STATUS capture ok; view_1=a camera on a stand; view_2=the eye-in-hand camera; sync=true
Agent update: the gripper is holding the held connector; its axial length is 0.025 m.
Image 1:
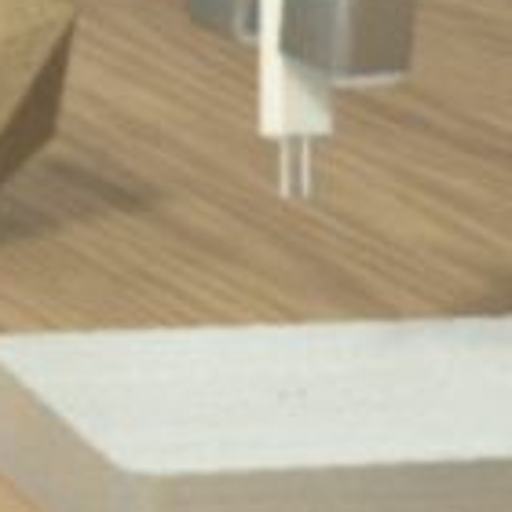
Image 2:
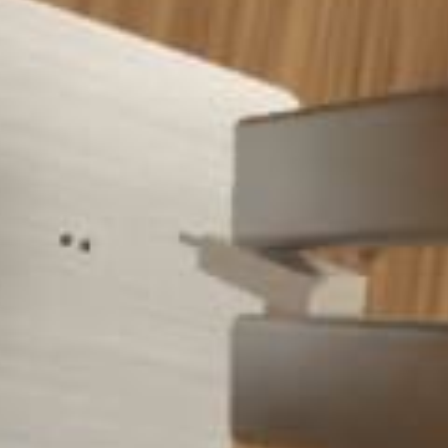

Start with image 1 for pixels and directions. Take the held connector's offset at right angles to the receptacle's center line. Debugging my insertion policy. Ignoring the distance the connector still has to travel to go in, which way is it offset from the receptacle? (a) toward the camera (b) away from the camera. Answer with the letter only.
a
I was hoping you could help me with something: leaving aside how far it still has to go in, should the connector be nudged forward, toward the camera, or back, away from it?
back
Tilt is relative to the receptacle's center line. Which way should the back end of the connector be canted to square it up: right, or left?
It should be canted right.
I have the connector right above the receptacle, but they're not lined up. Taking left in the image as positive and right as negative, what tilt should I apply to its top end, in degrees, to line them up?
-4°
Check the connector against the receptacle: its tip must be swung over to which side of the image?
Left
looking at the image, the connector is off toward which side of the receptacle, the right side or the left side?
the left side
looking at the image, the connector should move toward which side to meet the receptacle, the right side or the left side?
the right side
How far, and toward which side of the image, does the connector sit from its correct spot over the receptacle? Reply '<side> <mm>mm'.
left 1.0mm
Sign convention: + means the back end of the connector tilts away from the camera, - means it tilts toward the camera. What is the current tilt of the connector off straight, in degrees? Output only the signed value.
+9
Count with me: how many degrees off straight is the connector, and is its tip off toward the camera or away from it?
9 degrees, toward the camera.
